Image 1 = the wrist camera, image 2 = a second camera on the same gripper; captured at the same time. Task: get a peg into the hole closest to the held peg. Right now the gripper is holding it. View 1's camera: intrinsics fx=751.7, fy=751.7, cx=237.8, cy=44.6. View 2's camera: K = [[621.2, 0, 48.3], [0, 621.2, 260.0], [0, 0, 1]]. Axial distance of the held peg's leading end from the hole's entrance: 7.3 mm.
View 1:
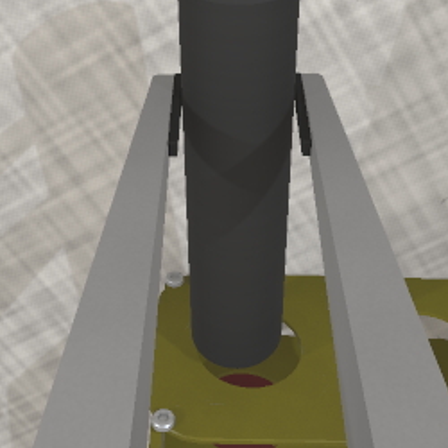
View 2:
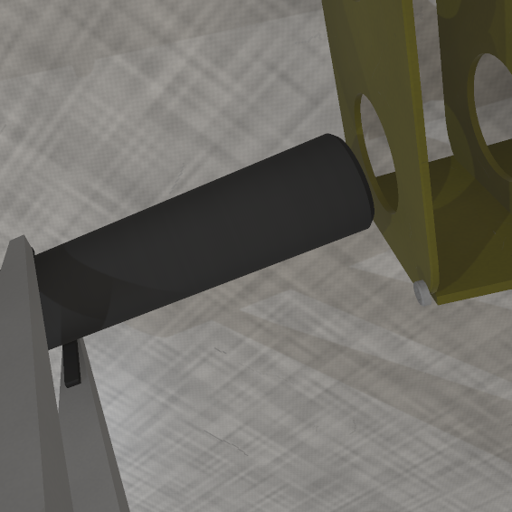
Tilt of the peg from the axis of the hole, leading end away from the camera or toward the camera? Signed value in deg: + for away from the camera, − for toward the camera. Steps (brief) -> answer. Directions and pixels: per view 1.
If it were straight, the peg would be seen about 46° from end-on
It's seen about 38° from end-on
Its tail end leans 46 - 38 = 8° toward the camera, so its leading end points away from the camera
Final answer: 8
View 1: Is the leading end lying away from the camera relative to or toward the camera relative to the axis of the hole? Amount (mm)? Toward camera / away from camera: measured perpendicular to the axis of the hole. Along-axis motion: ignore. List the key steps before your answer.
View 1: leading end at (236, 331), hole at (249, 344)
View 2: leading end at (351, 179), hole at (375, 154)
Let g be the gap along the axis, d the offset away from view 1's camera, and s the offset to the right in view 1
s ≈ -4.5 mm
In view 1 it looks 3.6 mm out along the axis: 0.71 g + 0.71 d + 0.01 s = 3.6
In view 2 it looks 7.3 mm out along the axis: 0.98 g + 0.16 d - 0.11 s = 7.3
Solving: g = 7.3 mm, d = -2.2 mm
Final answer: Toward, 2.2 mm
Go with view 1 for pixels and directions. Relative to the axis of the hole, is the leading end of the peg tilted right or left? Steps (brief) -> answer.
Leading end at (236, 331)
50 mm back along its center line: (237, 220)
If it were straight, that would be at (244, 205)
The difference has a component of 6.3 px left
At about 3.35 px/mm, that's 6.3 / 3.35 = 1.9 mm
Its tail end leans asin(1.9 / 50) = 2° that way, so its leading end points right
Final answer: Right
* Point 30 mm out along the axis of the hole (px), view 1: (254, 273)
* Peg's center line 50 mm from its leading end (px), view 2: (185, 245)
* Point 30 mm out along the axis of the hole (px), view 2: (265, 186)
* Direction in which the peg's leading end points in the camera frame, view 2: [0.90, -0.37, -0.21]
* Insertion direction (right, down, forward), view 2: [0.92, -0.26, -0.30]
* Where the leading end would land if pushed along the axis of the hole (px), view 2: (379, 171)
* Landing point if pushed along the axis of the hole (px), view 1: (235, 348)
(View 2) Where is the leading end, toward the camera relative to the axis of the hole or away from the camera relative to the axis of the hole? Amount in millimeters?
Away, 0.8 mm
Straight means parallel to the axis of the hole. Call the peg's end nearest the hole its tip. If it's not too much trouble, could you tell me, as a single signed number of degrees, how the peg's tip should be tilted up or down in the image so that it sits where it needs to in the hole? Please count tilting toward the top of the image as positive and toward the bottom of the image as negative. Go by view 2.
-6°
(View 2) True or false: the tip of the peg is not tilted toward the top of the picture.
False
